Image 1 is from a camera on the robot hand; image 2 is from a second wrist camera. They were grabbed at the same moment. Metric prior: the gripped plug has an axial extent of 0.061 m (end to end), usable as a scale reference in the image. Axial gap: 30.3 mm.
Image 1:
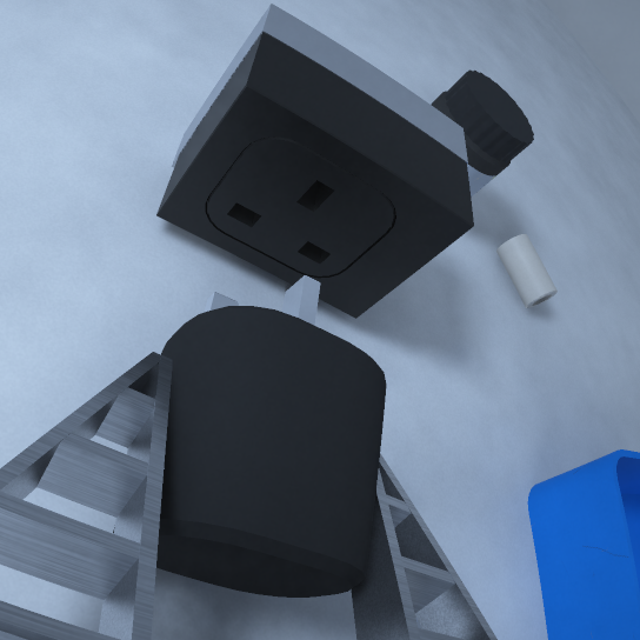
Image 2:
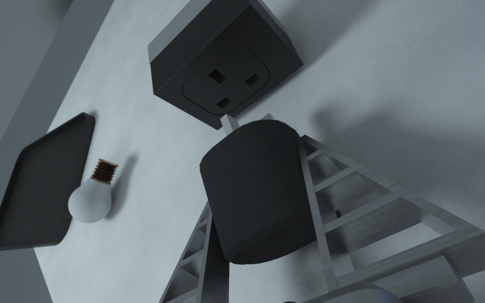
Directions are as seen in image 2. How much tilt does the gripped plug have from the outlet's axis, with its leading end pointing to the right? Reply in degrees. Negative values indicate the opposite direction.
-3
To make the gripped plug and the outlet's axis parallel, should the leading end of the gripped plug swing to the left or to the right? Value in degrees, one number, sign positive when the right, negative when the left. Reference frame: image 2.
3
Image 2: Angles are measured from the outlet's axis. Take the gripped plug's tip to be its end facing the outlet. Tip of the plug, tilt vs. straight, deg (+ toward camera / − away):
3°
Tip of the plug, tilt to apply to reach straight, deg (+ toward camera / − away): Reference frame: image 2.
-3°
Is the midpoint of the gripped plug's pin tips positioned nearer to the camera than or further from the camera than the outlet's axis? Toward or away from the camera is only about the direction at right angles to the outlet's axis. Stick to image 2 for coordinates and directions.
nearer
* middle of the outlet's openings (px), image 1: [299, 213]
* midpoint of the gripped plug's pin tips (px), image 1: [285, 300]
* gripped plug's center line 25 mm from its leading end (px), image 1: [267, 398]
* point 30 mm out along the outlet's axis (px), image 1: [284, 302]
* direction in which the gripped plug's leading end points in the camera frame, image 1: [0.20, -0.86, 0.47]
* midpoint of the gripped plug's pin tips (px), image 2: [238, 123]
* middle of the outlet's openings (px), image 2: [226, 83]
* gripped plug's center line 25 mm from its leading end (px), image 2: [254, 165]
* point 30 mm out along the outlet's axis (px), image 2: [239, 123]
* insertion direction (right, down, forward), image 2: [-0.24, -0.79, 0.57]
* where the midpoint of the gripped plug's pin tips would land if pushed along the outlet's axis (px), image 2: [225, 83]
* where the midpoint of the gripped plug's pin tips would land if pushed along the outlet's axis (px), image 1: [300, 210]
